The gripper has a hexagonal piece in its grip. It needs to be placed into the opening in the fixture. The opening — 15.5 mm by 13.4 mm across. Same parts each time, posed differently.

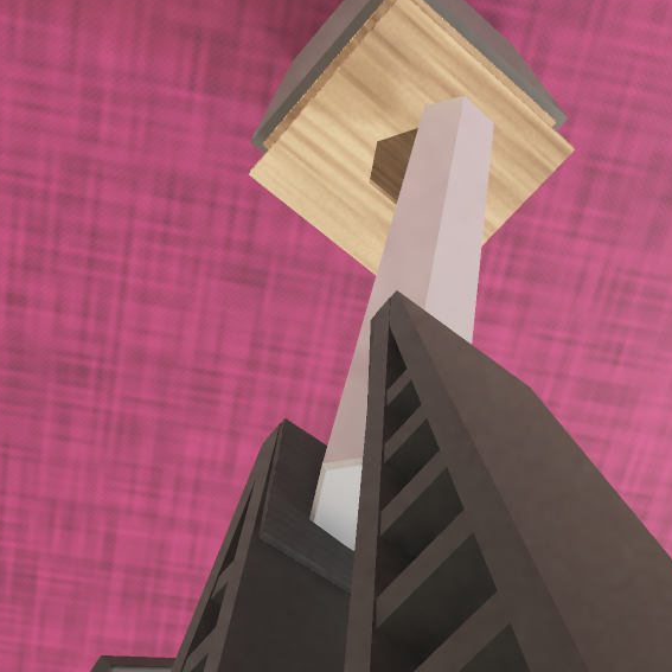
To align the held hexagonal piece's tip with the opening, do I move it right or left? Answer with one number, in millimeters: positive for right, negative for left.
-8.5
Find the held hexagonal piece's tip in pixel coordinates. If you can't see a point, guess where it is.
(454, 131)
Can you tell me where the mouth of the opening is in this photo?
(410, 169)
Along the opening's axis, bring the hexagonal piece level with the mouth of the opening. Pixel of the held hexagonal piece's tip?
(451, 119)
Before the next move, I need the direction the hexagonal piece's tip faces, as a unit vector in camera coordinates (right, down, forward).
[0.11, -0.48, 0.87]

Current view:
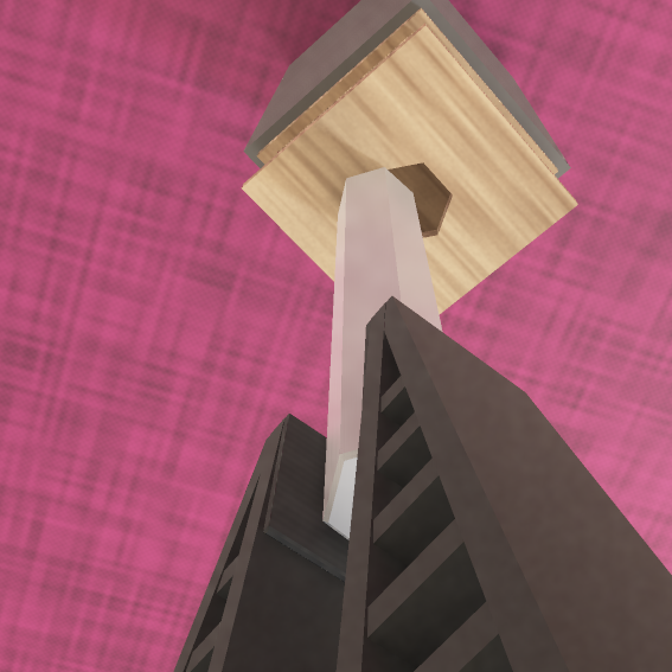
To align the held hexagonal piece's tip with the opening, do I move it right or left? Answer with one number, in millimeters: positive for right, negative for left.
5.7
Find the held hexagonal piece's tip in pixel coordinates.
(375, 203)
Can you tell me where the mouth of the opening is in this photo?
(408, 203)
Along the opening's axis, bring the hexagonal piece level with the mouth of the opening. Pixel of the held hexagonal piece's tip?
(375, 202)
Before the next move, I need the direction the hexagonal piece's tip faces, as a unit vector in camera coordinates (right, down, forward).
[-0.07, -0.34, 0.94]

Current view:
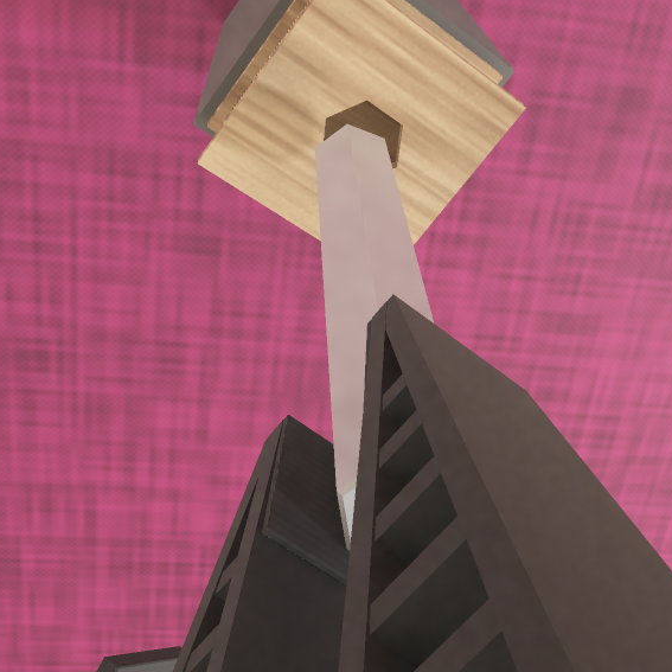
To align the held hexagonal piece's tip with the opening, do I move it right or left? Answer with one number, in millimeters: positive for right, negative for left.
2.2
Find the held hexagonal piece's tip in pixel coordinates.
(352, 161)
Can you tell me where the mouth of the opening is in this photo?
(362, 142)
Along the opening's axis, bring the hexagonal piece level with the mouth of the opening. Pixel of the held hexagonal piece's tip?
(350, 147)
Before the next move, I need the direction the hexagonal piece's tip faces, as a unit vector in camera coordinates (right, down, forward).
[-0.12, -0.43, 0.89]

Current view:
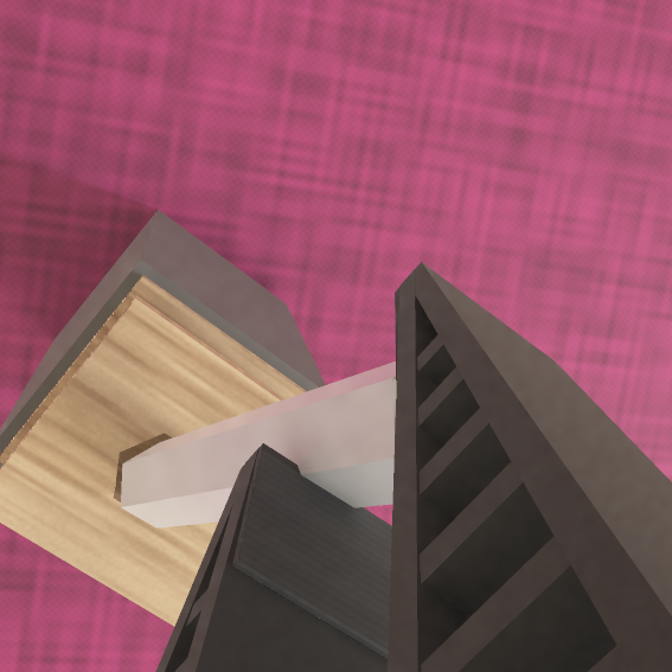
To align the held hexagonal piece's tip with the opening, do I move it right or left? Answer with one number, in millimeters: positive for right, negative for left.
0.1
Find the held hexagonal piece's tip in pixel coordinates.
(157, 485)
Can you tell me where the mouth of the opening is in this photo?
(158, 477)
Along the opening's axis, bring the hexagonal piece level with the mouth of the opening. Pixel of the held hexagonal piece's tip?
(157, 478)
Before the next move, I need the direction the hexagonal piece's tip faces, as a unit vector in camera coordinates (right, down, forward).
[-0.53, 0.27, 0.80]

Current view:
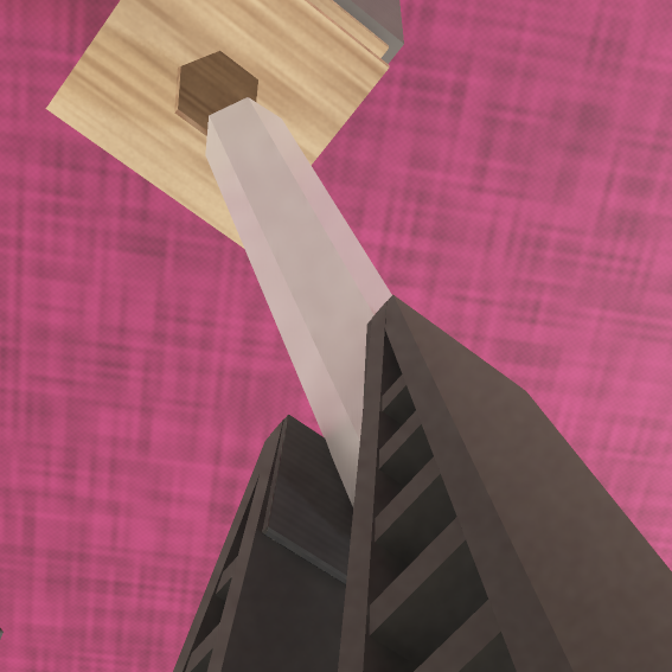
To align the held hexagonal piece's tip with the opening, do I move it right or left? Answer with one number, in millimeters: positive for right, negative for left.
-5.5
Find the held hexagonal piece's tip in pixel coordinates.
(243, 135)
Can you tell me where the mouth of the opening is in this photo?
(216, 96)
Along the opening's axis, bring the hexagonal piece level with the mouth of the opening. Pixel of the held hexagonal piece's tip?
(250, 122)
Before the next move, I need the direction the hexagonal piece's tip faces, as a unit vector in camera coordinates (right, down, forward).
[-0.35, -0.49, 0.80]

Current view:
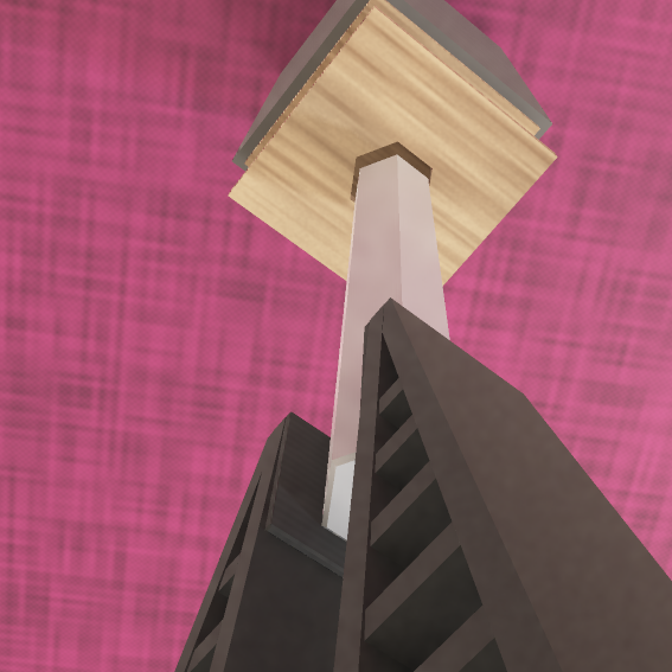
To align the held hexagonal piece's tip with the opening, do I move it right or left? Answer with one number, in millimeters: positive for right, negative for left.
0.0
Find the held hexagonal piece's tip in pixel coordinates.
(391, 191)
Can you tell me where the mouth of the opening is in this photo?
(391, 183)
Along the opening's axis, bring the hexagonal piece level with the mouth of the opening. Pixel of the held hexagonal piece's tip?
(391, 183)
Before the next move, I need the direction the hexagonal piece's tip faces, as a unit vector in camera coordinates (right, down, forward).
[-0.03, -0.36, 0.93]

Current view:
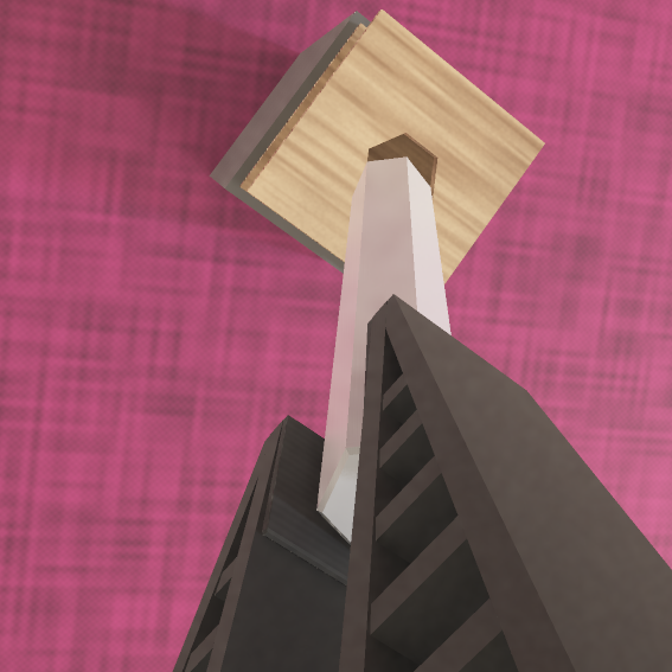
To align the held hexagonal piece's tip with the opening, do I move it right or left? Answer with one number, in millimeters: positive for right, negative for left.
5.3
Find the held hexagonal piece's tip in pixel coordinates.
(391, 191)
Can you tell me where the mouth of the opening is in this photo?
(401, 173)
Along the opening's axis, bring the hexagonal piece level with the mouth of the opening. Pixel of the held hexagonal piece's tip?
(373, 187)
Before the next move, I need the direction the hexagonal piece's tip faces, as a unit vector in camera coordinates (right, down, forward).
[-0.03, -0.36, 0.93]

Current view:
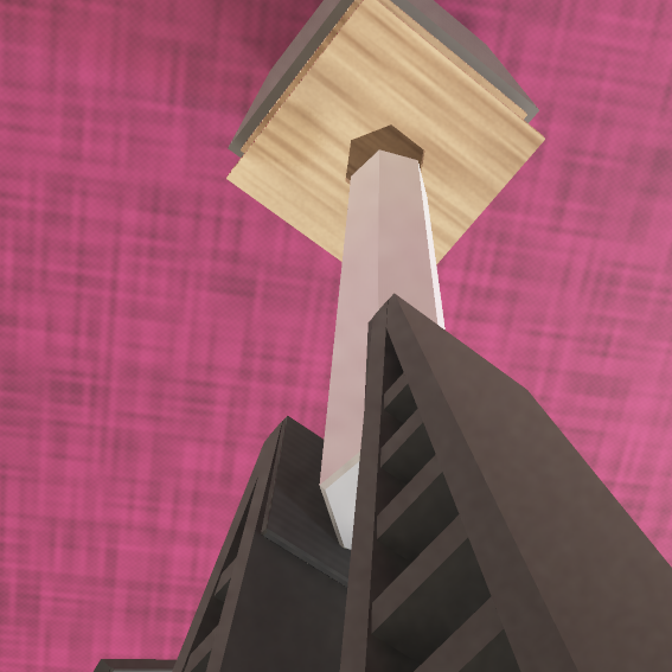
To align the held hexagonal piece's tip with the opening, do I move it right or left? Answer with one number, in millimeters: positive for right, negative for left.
-0.5
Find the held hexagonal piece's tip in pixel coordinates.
(389, 185)
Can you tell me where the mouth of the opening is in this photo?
(384, 166)
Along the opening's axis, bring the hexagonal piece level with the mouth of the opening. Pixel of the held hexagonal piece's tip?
(387, 169)
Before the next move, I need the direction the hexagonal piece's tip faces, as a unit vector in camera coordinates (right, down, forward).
[-0.04, -0.37, 0.93]
